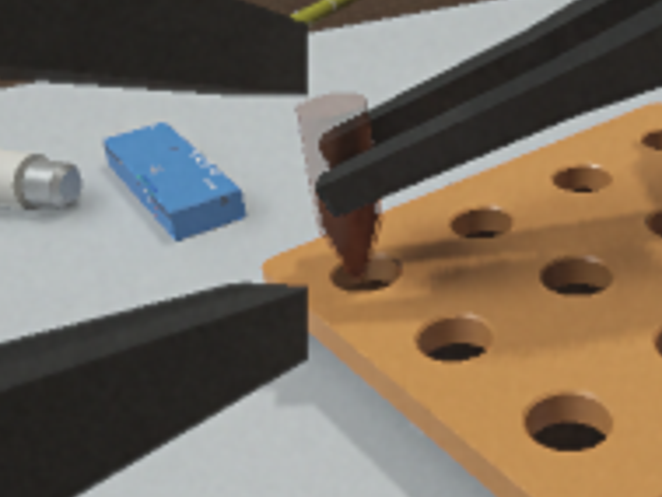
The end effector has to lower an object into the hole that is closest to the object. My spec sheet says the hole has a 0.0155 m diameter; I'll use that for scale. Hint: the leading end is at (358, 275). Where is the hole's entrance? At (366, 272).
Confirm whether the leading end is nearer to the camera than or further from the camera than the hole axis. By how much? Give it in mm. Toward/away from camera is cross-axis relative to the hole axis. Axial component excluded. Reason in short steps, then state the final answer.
Leading end at (358, 275), hole at (366, 272)
Gap along the axis ≈ 1.1 mm
Pushed straight in, it lands at (358, 279)
Its miss has a component of 6.4 px nearer to the camera
Scale that way ≈ 2.32 px/mm
Offset = 6.4 / 2.32 = 2.8 mm
Answer: Nearer, 2.8 mm
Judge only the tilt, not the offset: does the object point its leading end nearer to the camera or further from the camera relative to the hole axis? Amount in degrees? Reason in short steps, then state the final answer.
If it were straight, the object would be seen about 59° from end-on
It's seen about 62° from end-on
Its top leans 62 - 59 = 3° further from the camera, so its leading end points nearer to the camera
Answer: Nearer, 3°
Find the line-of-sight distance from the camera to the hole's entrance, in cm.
23.4 cm
